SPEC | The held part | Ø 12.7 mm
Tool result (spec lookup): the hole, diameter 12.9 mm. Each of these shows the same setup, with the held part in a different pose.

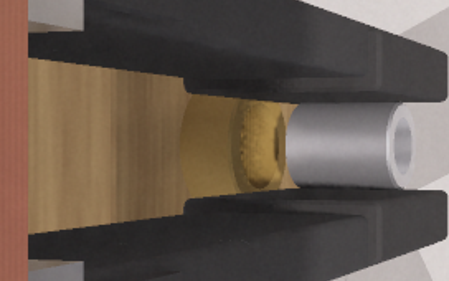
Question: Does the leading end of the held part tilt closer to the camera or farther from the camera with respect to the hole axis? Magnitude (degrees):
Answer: 0 degrees

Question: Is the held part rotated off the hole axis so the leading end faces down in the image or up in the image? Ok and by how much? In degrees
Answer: 0 degrees

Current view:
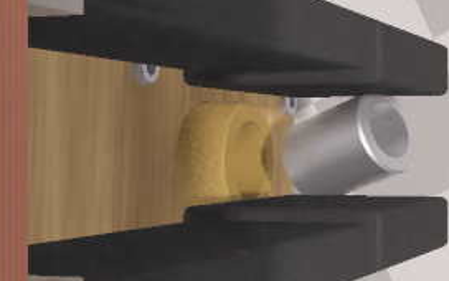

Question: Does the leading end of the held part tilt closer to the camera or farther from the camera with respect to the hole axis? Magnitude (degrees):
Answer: Farther, 23 degrees

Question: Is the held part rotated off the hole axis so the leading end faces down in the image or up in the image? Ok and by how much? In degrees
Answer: Down, 17 degrees

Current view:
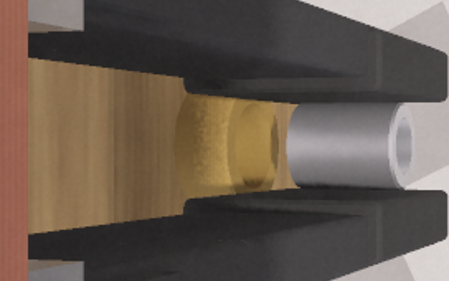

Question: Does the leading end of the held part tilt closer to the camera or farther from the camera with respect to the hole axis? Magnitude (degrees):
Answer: 0 degrees

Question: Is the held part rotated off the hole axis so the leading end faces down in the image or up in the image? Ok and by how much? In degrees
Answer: 0 degrees

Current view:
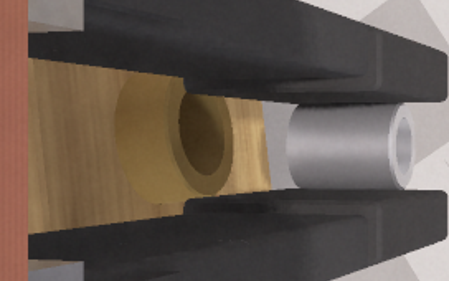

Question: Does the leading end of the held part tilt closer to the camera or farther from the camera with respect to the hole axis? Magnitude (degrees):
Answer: Closer, 1 degree

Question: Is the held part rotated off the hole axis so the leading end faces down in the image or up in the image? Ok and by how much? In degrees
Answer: Up, 7 degrees
